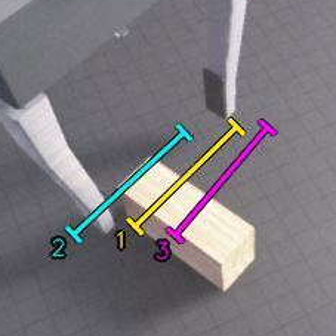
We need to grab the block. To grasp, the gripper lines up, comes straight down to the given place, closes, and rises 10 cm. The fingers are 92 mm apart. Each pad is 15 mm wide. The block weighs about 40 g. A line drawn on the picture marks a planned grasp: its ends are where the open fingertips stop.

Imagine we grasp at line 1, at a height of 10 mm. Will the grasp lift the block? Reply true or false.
true
